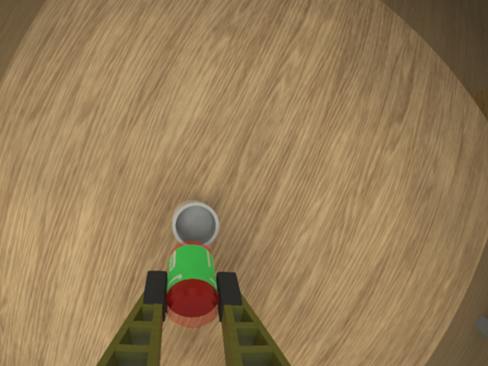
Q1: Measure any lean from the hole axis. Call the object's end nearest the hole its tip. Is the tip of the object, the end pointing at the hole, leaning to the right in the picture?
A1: Yes

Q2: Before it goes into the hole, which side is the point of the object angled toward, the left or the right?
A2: It's angled toward the right.

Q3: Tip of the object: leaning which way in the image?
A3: Right

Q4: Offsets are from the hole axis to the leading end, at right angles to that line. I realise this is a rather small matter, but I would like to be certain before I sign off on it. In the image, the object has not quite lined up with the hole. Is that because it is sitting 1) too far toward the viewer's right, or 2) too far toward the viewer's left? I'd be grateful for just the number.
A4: 2

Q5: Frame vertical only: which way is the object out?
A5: Toward the bottom

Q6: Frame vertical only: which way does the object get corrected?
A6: Toward the top

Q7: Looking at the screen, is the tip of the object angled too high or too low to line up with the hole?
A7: Too high

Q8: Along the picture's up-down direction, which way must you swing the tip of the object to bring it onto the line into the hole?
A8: Downward

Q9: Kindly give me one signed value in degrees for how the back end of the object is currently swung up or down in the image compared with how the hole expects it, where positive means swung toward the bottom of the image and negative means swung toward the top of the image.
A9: +19°
